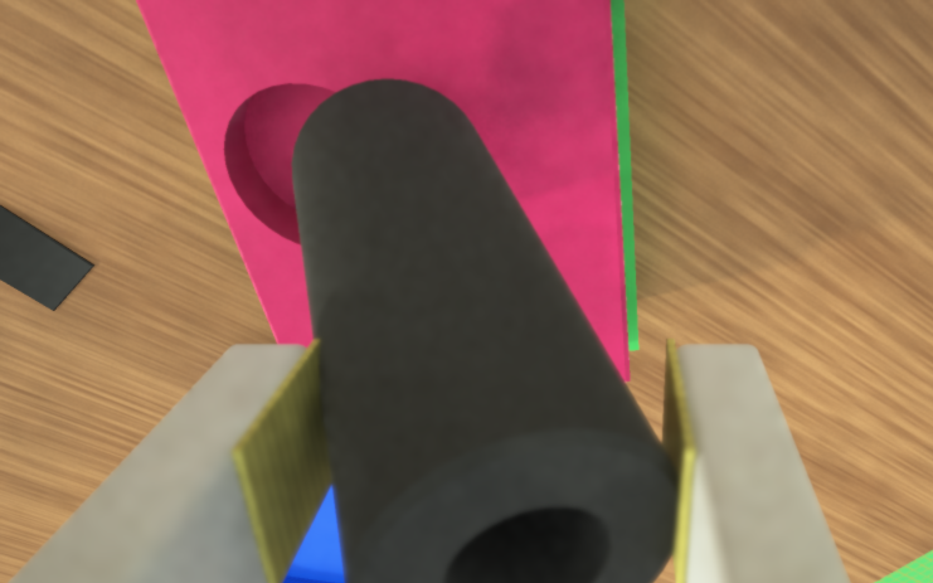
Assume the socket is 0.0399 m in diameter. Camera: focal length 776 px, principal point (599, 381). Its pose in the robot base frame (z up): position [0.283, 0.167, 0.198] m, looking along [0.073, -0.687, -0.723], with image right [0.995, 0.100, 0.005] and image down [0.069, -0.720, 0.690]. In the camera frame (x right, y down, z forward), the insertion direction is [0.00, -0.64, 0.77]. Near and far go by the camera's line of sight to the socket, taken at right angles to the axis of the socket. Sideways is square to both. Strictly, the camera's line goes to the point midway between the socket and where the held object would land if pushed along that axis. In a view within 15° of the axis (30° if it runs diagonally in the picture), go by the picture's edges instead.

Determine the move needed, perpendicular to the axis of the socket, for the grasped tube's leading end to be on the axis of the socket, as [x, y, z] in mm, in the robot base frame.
[-19.7, -6.9, 0.3]
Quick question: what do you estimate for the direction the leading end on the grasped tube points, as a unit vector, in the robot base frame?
[-0.33, -0.08, -0.94]
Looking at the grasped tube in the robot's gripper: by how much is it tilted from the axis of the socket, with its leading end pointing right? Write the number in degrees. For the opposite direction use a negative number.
-16
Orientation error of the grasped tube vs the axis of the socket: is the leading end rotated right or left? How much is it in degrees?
Left, 16°
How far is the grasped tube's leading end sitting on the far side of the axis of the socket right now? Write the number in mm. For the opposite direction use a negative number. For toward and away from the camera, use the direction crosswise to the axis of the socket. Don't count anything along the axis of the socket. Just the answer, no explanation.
-16.0
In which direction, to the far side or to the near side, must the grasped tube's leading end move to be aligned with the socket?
Far side
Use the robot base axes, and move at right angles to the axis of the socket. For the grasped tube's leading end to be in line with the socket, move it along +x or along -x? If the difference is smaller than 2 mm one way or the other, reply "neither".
-x
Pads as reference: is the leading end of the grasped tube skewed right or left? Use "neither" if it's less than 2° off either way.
Left
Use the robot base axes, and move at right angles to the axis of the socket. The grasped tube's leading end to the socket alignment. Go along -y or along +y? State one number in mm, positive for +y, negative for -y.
-6.9
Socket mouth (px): (316, 173)
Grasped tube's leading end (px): (393, 174)
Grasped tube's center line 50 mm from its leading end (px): (438, 304)
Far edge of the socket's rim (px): (282, 236)
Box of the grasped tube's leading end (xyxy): [292, 78, 485, 257]
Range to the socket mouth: 19.1 cm
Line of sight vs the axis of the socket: 31°
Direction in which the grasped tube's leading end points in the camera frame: [-0.34, -0.61, 0.71]
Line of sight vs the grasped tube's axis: 25°
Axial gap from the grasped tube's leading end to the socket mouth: 11.5 mm
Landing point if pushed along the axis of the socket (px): (403, 152)
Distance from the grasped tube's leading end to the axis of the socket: 20.9 mm
